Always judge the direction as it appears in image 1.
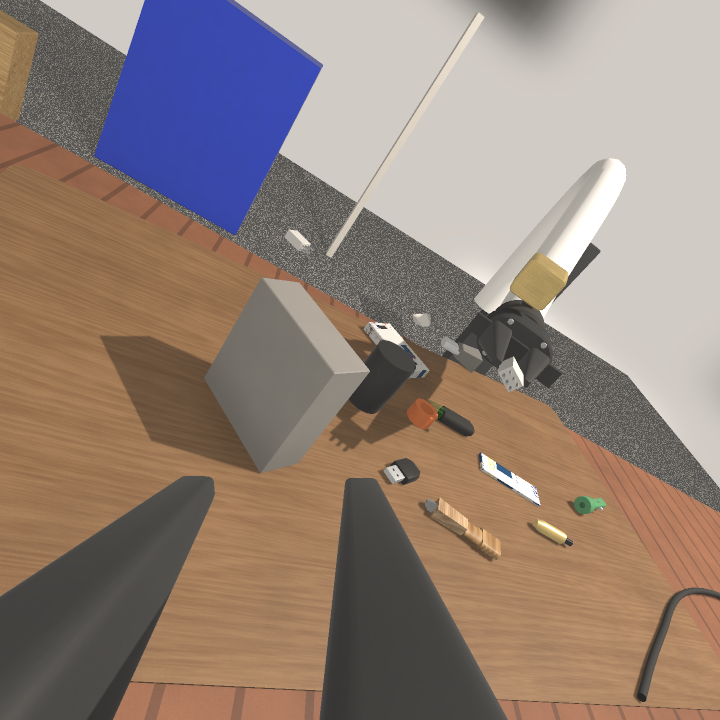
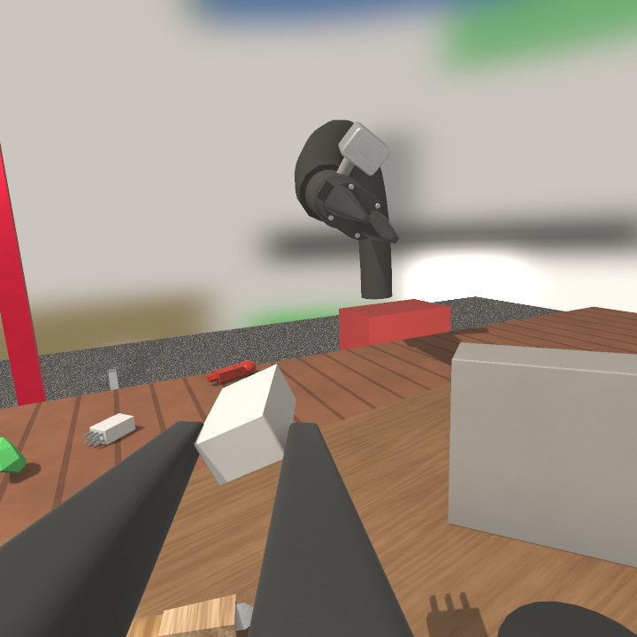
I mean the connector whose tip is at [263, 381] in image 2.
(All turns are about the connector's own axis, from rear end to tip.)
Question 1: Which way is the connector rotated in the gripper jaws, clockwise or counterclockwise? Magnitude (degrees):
Clockwise, 26 degrees
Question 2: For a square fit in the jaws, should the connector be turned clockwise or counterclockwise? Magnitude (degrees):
Counterclockwise, 26 degrees
